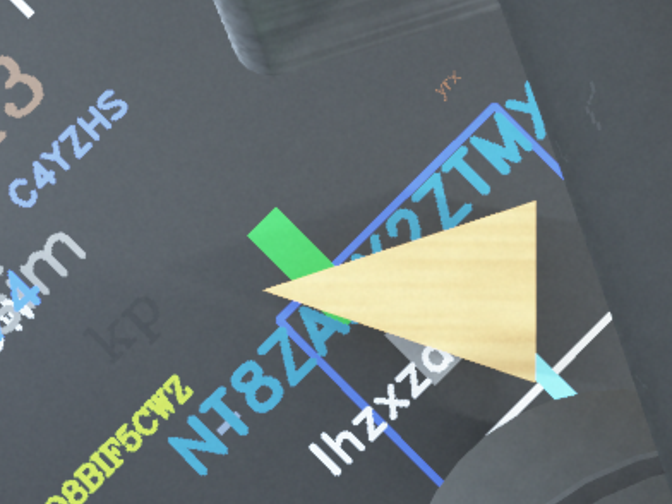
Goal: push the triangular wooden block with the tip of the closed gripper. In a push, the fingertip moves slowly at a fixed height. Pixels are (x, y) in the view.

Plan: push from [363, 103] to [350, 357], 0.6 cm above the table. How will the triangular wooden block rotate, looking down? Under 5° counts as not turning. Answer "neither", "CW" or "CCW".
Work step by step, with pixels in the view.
In the view, it goes mostly down.
The center of mass is at [439, 290].
The push's line passes left of the center of mass.
Pushing down, left of the center of mass, turns it counterclockwise.
Answer: CCW
